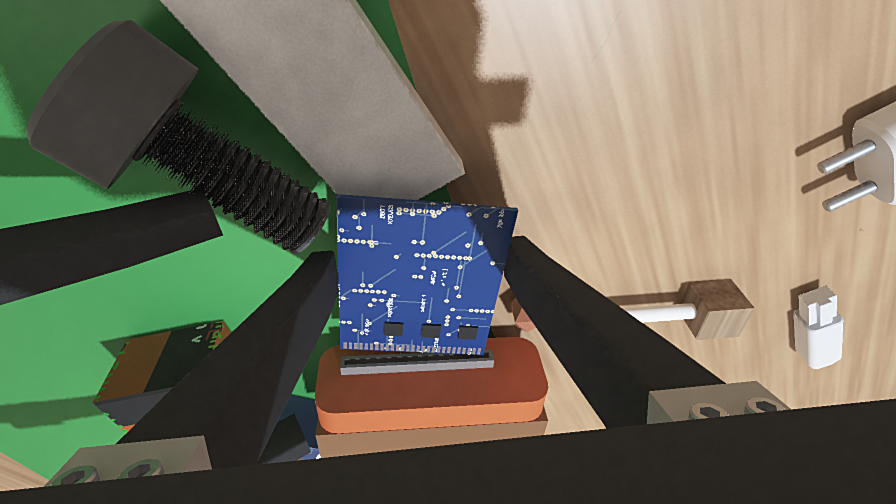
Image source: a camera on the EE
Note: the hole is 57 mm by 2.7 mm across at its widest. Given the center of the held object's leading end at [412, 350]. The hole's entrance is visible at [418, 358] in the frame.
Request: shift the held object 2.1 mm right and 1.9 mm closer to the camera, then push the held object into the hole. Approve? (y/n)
No. Tilt the held object's back end 4° left, pivoting on its leading end. Turn it 3° counterclockwise, as seen from its back end. Then make that move, and slide it straight in.

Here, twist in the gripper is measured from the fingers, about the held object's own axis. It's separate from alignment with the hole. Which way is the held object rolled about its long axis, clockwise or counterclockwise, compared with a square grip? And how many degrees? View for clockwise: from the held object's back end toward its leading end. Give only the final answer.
clockwise, 3°

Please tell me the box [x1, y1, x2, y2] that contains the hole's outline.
[344, 352, 490, 364]

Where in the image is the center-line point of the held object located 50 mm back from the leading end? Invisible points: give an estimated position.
[423, 251]

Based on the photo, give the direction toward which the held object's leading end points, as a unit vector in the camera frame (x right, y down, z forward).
[-0.12, 0.79, 0.60]

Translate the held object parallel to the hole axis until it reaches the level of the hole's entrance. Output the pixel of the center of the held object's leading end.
[412, 354]

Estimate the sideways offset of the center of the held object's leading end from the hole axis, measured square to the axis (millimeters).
2.8 mm
